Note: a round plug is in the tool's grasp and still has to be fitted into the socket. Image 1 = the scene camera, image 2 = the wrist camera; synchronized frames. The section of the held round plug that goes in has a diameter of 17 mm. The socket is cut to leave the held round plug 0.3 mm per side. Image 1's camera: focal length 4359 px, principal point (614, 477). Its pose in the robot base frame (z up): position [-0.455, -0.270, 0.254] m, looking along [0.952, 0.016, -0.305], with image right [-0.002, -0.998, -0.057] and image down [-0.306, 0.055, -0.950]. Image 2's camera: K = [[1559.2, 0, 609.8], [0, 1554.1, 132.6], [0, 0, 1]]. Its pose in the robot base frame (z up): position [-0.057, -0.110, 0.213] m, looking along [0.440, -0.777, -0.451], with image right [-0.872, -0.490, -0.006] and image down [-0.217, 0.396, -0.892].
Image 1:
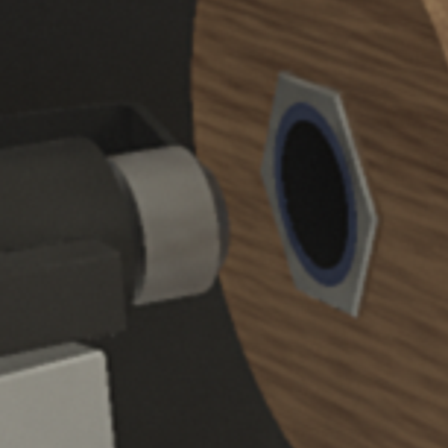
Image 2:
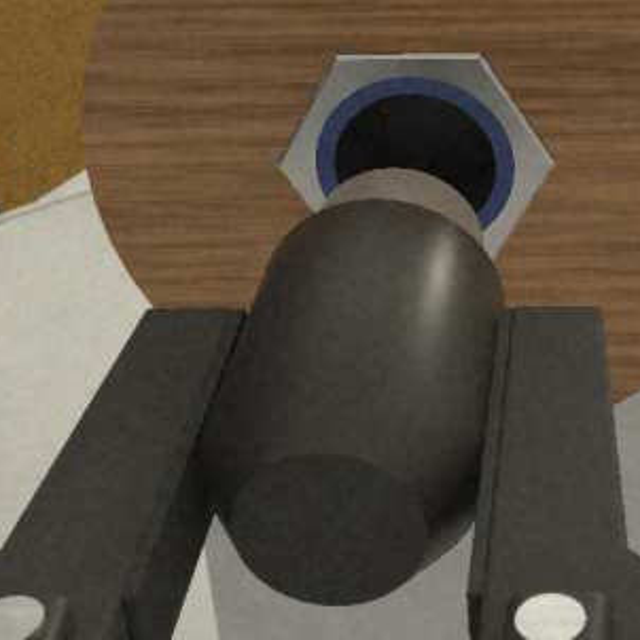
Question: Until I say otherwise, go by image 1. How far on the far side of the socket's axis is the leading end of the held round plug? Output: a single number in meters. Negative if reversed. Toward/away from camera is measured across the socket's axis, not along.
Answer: 0.000
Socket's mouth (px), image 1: (314, 194)
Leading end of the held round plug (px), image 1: (208, 216)
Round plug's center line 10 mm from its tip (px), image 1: (127, 230)
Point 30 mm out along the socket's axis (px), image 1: (75, 240)
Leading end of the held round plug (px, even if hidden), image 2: (401, 230)
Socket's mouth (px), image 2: (415, 166)
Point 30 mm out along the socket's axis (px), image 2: (380, 319)
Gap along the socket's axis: 0.014 m
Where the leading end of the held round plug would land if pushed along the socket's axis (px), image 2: (416, 167)
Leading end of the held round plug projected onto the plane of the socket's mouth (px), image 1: (315, 195)
